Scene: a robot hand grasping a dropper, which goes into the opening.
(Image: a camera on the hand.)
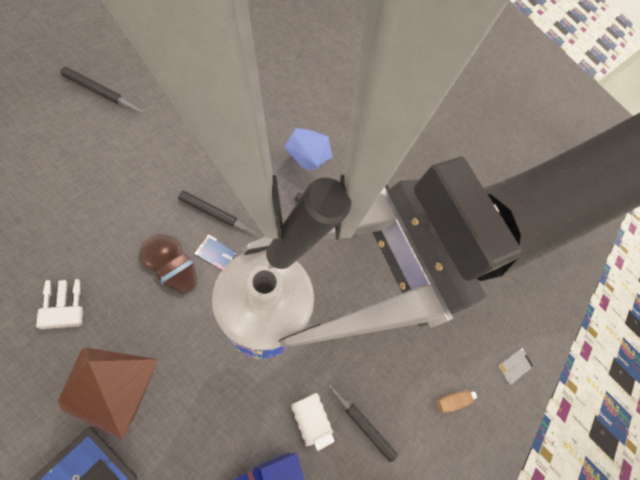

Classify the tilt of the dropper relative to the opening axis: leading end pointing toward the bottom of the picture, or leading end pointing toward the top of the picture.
up

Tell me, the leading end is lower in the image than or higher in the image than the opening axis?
higher

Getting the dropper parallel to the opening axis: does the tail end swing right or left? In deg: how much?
left, 7°

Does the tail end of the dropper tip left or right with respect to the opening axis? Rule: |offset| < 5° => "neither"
right

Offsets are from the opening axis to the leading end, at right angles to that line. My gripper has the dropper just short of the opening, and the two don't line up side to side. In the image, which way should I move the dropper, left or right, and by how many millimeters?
Left, 2 mm

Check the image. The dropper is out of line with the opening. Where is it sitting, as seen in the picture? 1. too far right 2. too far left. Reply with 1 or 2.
1

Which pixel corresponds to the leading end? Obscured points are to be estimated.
x=269, y=267

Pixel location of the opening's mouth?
x=264, y=281

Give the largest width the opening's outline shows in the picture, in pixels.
25 px

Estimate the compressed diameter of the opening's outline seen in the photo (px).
24 px

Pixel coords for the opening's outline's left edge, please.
x=252, y=281

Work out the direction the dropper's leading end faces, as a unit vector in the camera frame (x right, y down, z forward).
[-0.25, 0.23, 0.94]

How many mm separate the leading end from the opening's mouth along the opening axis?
Hard to tell from nearly end-on: roughly 7 to 26 mm. A look from the side would help.

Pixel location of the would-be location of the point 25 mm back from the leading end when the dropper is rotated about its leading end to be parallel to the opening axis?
x=271, y=248

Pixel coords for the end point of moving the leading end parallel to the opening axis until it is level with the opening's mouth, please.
x=269, y=273

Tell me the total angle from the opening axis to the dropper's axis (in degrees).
9°
